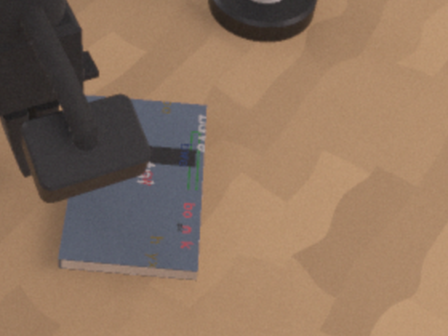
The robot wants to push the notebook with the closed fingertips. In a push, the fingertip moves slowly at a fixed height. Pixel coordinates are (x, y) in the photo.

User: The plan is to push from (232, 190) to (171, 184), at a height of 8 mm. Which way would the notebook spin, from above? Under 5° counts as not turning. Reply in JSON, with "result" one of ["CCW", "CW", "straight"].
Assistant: {"result": "straight"}
